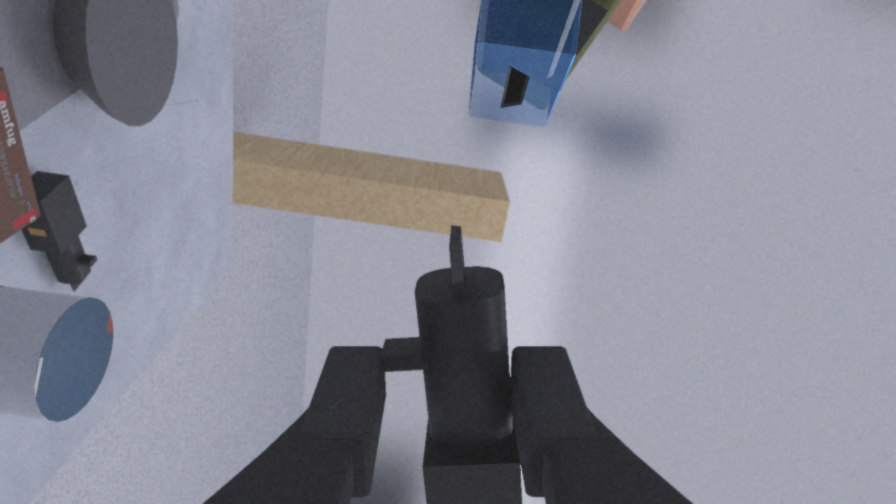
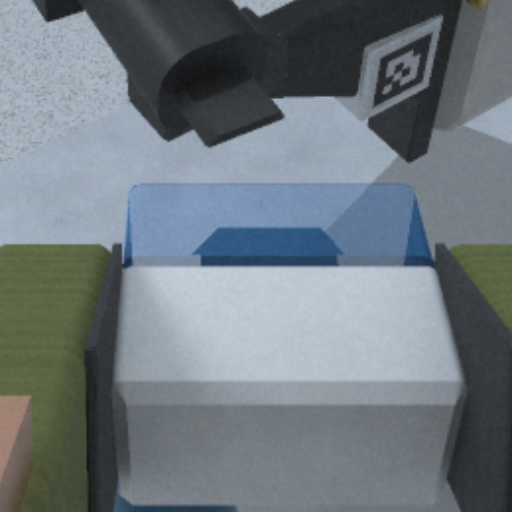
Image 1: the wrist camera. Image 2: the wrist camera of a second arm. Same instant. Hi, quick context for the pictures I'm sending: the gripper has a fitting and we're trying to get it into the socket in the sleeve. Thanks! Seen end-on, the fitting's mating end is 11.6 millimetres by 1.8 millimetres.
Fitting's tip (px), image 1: (455, 233)
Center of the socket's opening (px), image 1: (515, 89)
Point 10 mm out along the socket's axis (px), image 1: (507, 143)
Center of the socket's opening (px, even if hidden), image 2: (269, 241)
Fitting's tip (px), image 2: (248, 128)
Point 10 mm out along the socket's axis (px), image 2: (263, 175)
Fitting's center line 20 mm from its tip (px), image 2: (172, 27)
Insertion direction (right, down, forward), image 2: [0.00, 0.57, -0.82]
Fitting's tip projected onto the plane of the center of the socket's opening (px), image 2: (259, 287)
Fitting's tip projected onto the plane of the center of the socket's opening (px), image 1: (477, 87)

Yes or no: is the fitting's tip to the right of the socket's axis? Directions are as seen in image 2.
No

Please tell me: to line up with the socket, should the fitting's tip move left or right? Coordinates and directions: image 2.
Right

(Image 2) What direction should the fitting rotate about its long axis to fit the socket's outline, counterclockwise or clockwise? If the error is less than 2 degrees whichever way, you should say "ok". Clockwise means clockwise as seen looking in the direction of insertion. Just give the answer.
ok

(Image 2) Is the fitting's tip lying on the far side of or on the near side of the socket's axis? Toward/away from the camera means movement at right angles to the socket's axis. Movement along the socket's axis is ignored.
Far side

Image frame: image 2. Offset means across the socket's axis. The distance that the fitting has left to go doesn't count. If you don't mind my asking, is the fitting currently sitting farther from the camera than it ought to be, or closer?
farther

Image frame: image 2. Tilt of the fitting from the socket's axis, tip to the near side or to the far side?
Far side

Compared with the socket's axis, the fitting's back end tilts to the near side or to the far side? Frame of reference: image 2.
Near side

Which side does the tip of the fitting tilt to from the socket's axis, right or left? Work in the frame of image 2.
Right

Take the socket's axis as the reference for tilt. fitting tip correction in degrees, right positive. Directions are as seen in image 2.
-28
